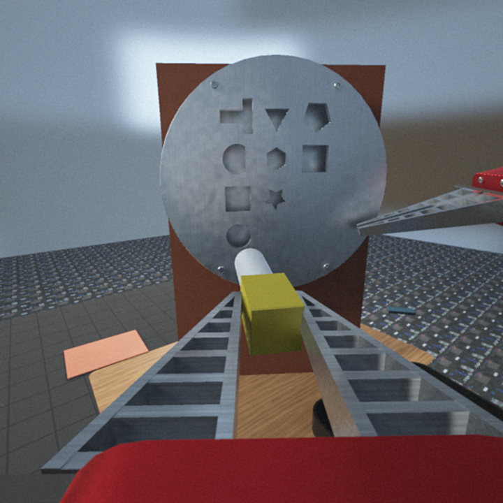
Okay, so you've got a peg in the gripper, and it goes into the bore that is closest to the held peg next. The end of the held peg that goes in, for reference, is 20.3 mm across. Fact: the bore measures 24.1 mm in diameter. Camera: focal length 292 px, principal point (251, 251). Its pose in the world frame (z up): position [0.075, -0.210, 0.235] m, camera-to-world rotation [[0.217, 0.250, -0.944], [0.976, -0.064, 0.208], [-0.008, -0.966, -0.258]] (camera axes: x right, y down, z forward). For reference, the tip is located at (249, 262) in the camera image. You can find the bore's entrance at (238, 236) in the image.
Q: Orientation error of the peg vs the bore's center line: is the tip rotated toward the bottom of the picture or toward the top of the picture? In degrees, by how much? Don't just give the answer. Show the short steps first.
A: Tip at (249, 262)
50 mm back along its center line: (263, 296)
If it were straight, that would be at (254, 290)
The difference has a component of 6.6 px toward the bottom of the picture
At about 1.8 px/mm, that's 6.6 / 1.8 = 3.7 mm
Its rear end leans asin(3.7 / 50) = 4° that way, so its tip points toward the top of the picture
=> 4° up
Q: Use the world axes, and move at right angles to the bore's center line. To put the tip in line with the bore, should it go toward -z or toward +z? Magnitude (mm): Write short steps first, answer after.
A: Move to the right ≈ -6.3 mm, along [0.16, 0.99, -0.01]
Move toward the bottom of the picture ≈ 0.2 mm, along [0.00, -0.01, -1.00]
z: -6.3 × -0.01 + 0.2 × -1.0 = -0.1 mm
=> 0.1 mm -z
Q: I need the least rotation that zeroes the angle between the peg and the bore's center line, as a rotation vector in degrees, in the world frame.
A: [-1, -4, -5]
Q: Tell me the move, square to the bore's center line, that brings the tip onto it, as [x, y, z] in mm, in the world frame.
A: [-1.0, -6.2, -0.2]
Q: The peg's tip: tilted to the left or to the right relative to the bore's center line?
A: Left
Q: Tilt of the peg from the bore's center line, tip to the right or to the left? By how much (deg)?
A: 5° left
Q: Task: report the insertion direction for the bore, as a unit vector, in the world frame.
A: [-0.99, 0.16, 0.00]
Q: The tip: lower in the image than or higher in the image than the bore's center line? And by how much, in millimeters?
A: 0.2 mm higher
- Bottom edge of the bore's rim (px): (238, 248)
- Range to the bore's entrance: 28.0 cm
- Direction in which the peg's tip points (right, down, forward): [-0.15, -0.32, 0.93]
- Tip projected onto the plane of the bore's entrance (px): (245, 236)
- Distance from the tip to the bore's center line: 6.3 mm
